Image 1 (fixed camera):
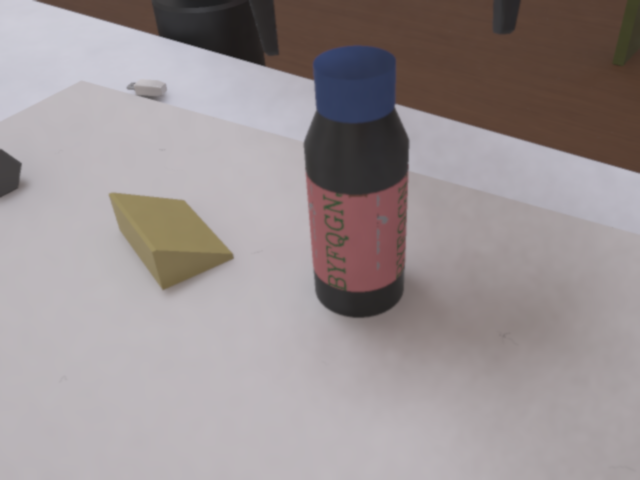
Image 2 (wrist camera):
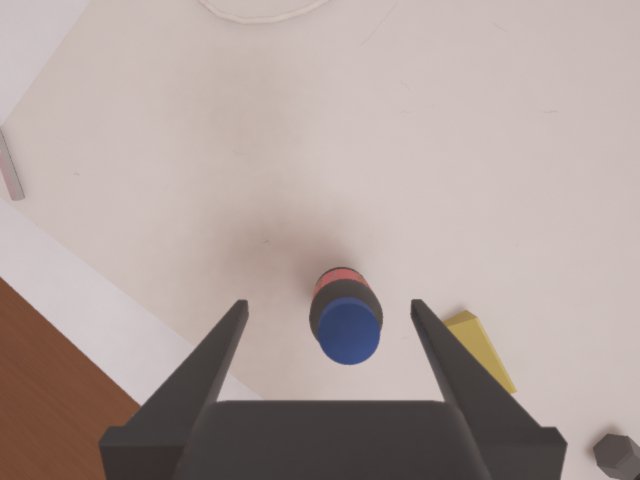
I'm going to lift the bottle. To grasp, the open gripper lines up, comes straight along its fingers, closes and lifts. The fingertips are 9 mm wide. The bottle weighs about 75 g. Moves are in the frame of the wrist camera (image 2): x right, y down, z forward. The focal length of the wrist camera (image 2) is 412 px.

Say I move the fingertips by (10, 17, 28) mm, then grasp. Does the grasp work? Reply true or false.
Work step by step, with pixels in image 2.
Open fingertips: (278, 332) and (418, 332)
Their height above the table: 86 mm
Way in: clear.
The fingers overlap it by 18 mm from their tips.
Width at the pads: 27 mm
Once gripped, the pads press on it head-on.
Weight: about 75 g
Center of mass: (344, 308)
The pads can hold that.
Answer: true
